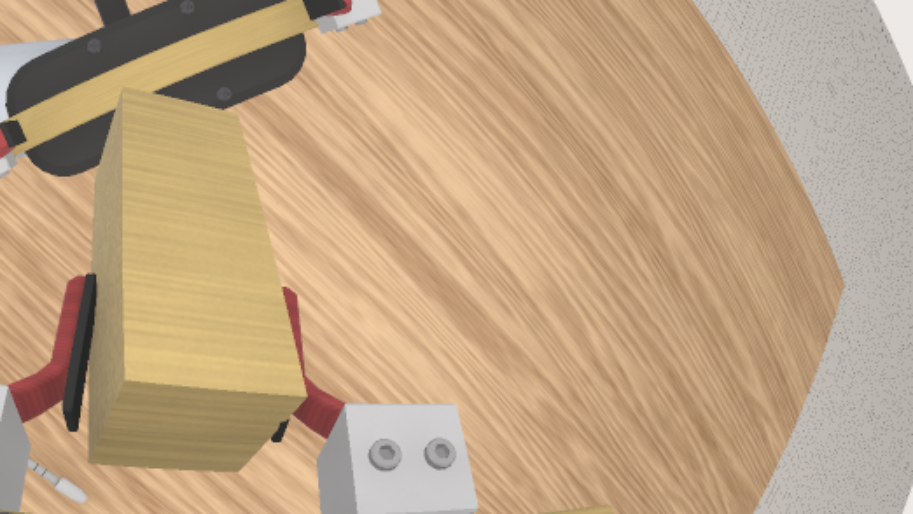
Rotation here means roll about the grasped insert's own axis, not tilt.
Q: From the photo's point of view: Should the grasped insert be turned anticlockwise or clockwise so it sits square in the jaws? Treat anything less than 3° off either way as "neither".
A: anticlockwise
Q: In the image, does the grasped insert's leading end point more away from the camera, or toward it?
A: away
